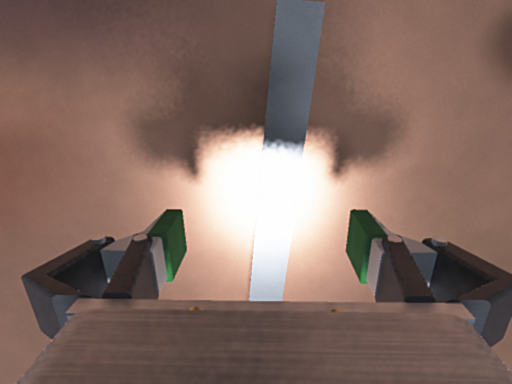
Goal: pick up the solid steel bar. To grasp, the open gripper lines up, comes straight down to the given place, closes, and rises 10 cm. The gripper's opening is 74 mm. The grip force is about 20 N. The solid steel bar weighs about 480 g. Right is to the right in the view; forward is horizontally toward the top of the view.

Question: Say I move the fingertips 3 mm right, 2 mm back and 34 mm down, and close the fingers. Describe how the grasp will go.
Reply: The fingers miss it, and close on air.
